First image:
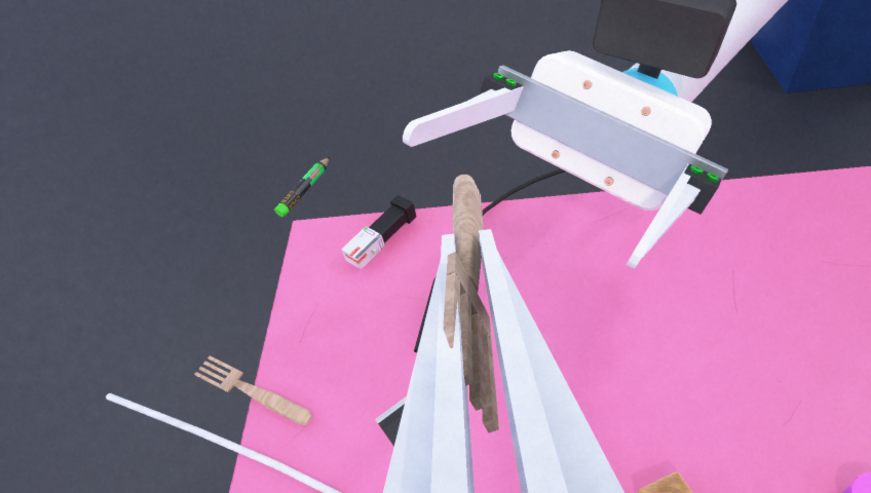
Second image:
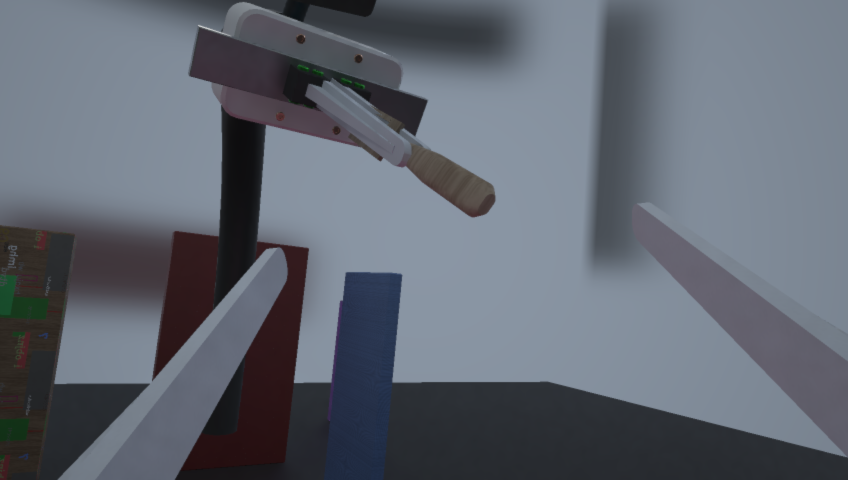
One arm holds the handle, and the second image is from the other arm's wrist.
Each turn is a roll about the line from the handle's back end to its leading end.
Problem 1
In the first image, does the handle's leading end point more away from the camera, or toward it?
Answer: Away
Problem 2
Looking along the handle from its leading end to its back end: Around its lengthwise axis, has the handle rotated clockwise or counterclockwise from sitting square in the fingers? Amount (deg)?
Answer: 19° clockwise
